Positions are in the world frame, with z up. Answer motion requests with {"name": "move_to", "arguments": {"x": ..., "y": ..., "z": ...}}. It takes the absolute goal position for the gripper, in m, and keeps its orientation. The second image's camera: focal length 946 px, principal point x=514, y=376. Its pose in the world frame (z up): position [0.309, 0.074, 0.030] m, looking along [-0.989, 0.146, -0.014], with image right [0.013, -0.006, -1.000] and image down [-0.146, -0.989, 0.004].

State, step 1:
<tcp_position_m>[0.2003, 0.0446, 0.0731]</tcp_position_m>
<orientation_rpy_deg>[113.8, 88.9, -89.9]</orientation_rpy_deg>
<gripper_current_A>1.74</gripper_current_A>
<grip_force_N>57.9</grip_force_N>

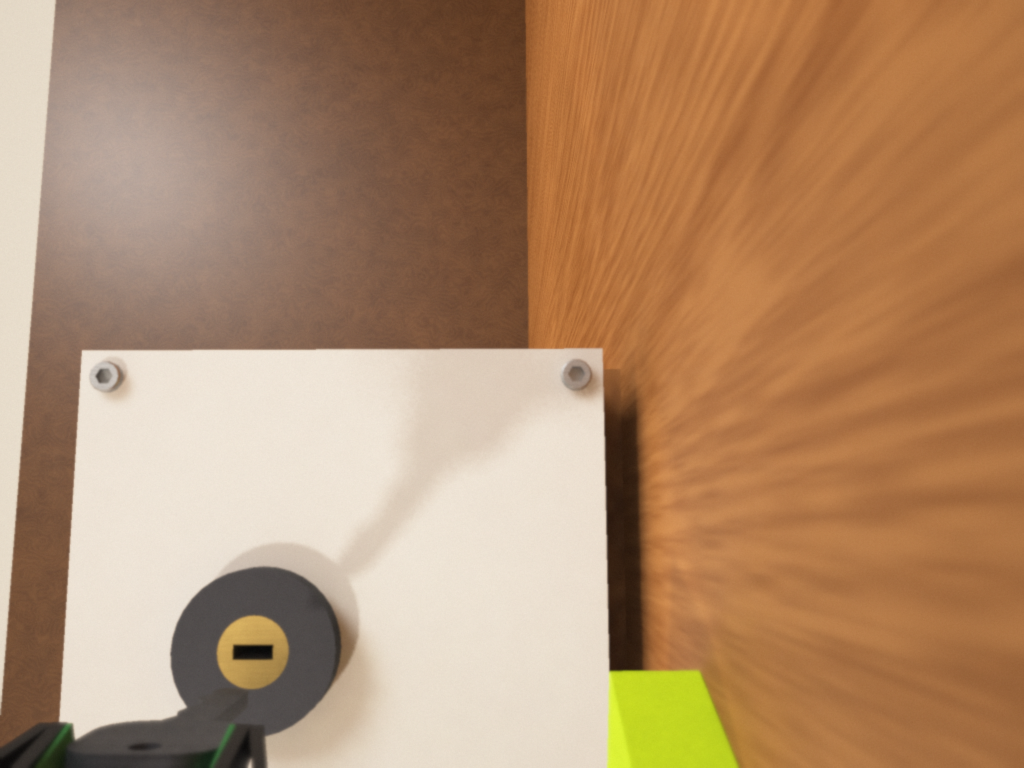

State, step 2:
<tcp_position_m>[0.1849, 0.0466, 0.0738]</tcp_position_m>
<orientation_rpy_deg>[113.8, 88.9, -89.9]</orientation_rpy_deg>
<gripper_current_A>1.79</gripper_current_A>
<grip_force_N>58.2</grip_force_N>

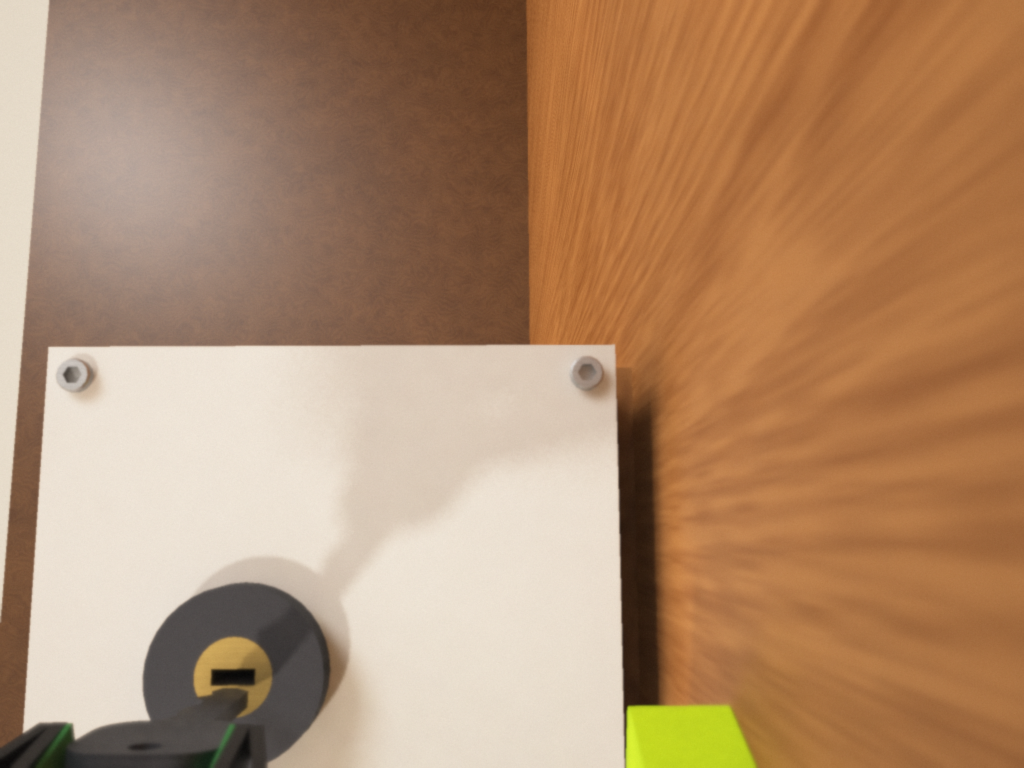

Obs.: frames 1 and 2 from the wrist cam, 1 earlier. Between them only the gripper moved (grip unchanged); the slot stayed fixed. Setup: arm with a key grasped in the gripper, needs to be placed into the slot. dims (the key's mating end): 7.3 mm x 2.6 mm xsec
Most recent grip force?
58.2 N
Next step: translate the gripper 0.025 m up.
{"name": "move_to", "arguments": {"x": 0.1849, "y": 0.0466, "z": 0.0988}}
